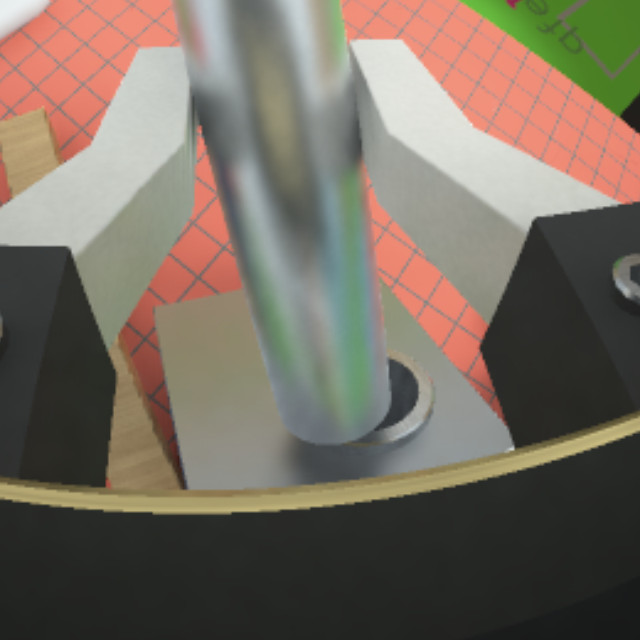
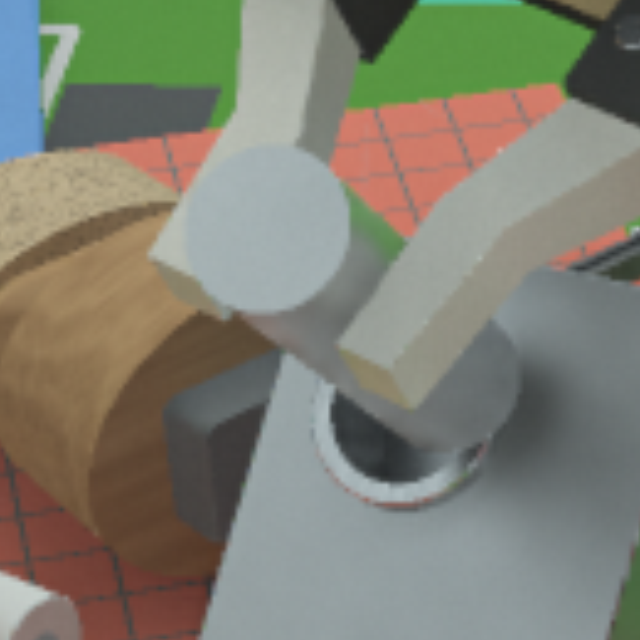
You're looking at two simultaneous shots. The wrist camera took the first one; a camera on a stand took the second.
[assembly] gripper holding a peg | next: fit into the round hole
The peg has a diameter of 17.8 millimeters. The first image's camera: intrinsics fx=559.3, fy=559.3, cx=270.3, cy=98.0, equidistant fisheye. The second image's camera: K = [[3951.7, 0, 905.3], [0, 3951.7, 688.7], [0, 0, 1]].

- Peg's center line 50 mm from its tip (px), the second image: (319, 272)

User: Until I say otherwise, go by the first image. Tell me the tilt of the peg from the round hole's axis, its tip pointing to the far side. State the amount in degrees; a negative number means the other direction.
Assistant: 2

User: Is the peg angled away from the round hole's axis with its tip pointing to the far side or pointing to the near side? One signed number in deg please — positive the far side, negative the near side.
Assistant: 2
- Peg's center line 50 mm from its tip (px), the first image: (276, 104)
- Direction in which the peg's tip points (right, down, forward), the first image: [0.19, 0.93, 0.31]
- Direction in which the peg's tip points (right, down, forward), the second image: [0.16, 0.15, 0.98]
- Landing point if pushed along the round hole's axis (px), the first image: (335, 417)

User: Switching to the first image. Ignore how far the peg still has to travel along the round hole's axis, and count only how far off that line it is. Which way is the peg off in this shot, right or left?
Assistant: It's off to the left.

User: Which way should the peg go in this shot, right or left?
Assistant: It should go right.
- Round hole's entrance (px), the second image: (402, 408)
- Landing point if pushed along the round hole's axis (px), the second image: (461, 388)
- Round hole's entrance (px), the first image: (363, 390)
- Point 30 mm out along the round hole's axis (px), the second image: (302, 344)

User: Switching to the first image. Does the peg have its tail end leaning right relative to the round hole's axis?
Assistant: No

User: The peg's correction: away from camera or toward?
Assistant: Away from the camera.

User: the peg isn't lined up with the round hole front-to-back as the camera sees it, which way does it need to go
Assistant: back, away from the camera
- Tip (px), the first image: (334, 400)
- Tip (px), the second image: (448, 379)
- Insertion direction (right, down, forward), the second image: [0.26, 0.17, 0.95]

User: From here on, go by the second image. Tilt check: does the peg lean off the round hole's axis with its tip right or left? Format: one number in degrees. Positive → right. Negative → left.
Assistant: -6
